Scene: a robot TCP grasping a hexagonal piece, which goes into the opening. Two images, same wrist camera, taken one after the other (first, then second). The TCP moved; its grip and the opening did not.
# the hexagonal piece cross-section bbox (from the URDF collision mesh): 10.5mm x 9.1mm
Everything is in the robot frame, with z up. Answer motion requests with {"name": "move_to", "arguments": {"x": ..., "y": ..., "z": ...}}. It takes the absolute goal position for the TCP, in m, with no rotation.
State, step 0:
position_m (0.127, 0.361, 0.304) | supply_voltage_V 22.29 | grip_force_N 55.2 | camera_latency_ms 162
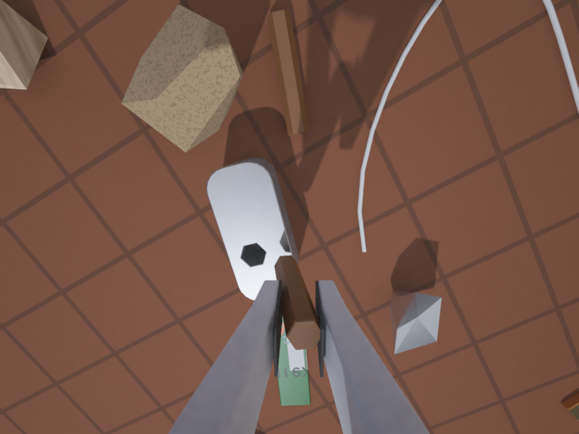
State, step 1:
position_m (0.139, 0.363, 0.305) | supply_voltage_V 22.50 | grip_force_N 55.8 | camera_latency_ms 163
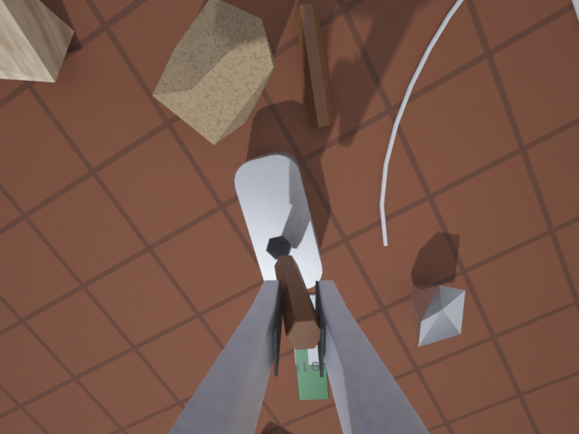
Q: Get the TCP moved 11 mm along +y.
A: {"name": "move_to", "arguments": {"x": 0.139, "y": 0.374, "z": 0.305}}
